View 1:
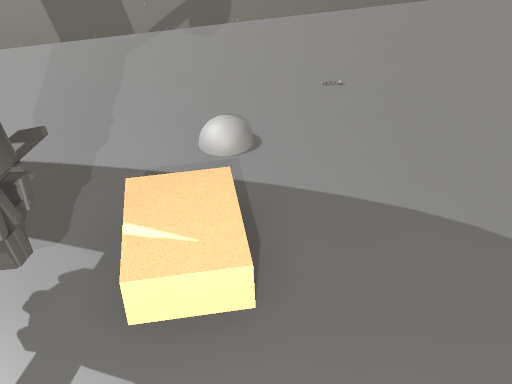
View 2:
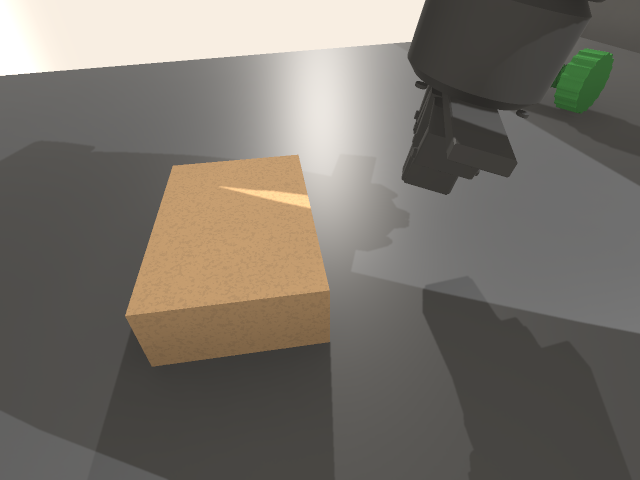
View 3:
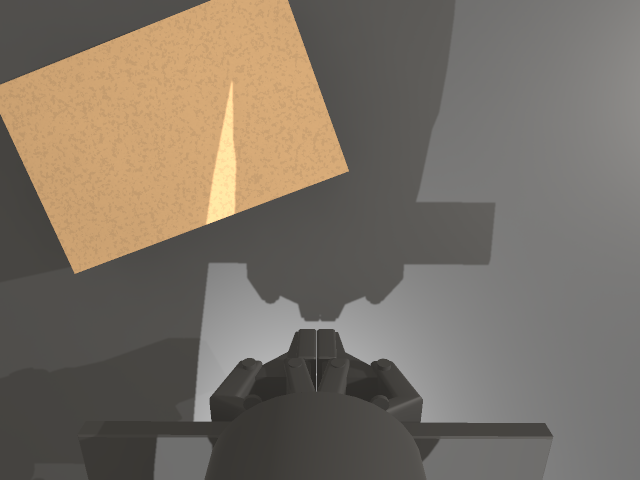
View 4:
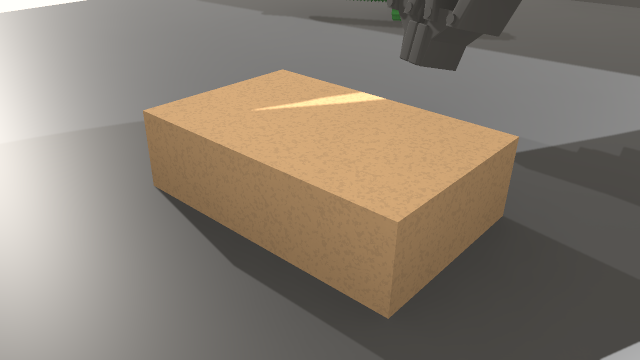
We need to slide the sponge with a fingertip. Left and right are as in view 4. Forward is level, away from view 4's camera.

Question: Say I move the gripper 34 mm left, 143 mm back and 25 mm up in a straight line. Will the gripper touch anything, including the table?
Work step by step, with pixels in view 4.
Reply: Path of the gripper's tip: (427, 64) to (401, 131)
Height above the table: 26 mm to 52 mm
Nothing is in the way.
Answer: No.
